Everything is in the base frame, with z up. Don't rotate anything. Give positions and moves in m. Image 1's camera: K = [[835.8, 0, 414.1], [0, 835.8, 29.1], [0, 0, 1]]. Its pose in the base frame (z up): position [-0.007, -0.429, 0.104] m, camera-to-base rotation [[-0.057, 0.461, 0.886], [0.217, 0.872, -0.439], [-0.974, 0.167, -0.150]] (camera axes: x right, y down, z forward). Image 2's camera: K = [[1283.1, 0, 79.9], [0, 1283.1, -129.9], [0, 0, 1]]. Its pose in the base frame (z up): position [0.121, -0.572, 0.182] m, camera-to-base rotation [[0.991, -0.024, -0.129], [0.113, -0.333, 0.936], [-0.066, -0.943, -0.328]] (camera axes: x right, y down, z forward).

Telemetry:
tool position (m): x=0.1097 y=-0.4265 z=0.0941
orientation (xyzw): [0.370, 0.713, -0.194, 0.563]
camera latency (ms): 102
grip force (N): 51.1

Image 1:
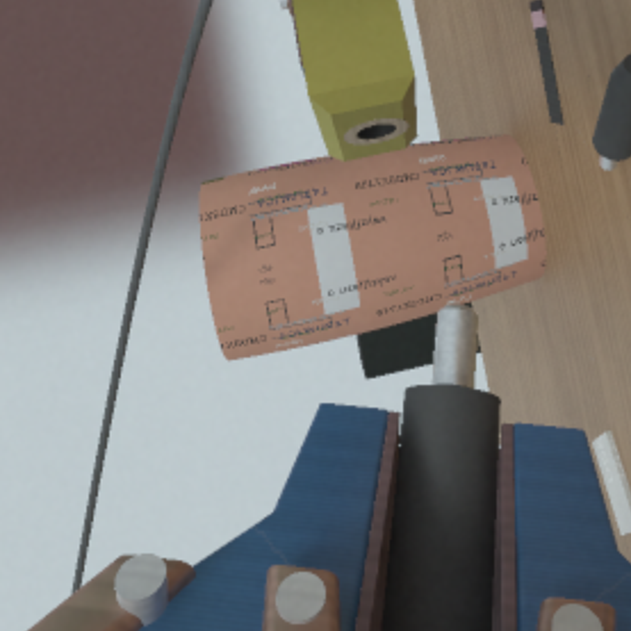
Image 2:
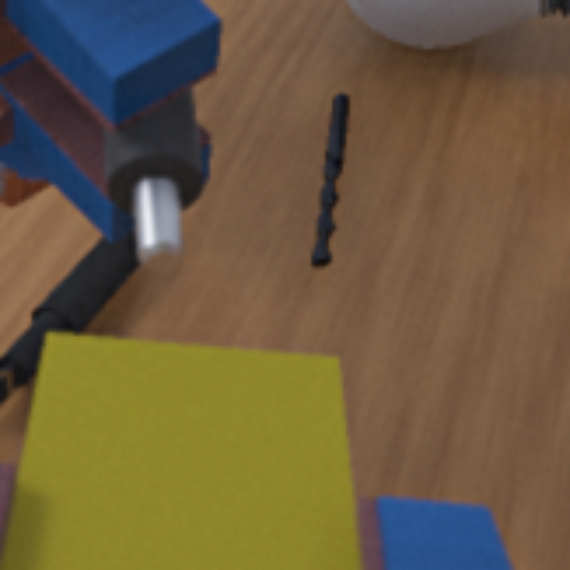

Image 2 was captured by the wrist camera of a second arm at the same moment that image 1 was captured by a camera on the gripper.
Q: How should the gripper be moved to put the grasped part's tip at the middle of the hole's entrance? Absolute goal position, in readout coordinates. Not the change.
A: x=0.1139 y=-0.4550 z=0.0996
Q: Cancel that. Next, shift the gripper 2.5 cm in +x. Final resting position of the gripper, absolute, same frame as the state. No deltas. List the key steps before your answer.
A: Now at x=0.1097 y=-0.4265 z=0.0941
Move by x=0.0250 y=0.0000 z=0.0000
x: 0.1097 + 0.0250 = 0.1347
y: -0.4265 + 0.0000 = -0.4265
z: 0.0941 + 0.0000 = 0.0941
Final answer: x=0.1347 y=-0.4265 z=0.0941
